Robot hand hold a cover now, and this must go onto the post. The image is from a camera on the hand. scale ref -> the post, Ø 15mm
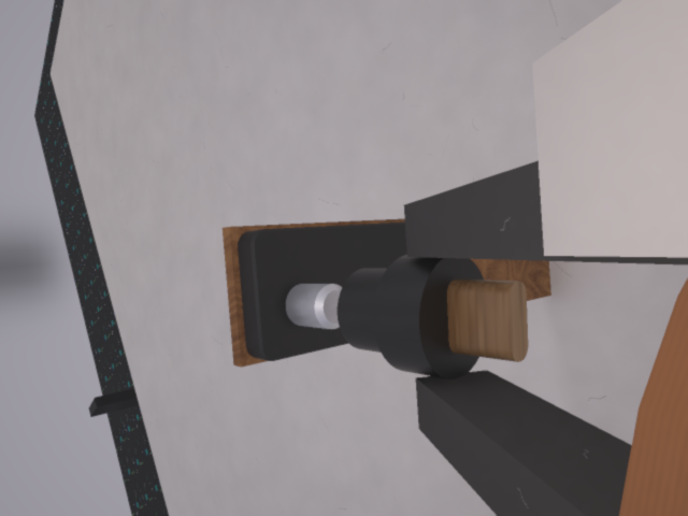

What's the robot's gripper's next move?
Tilt the cover's tail end 5.6° toward the viewer, pivoting on its leading end. Move the cover 2 mm away from the viewer. Then push it straight on.
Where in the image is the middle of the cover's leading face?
[365, 308]
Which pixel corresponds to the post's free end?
[336, 306]
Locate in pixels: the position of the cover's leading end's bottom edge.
[362, 349]
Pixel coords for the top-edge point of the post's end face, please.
[337, 290]
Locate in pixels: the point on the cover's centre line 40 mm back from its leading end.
[483, 318]
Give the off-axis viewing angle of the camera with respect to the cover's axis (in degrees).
47.5°
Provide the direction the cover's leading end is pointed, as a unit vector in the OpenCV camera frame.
[-0.71, 0.00, 0.71]
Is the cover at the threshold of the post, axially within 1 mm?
no
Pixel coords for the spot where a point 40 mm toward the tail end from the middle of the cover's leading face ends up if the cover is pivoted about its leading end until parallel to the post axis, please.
[474, 315]
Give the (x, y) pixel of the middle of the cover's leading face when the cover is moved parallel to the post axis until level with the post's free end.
[330, 306]
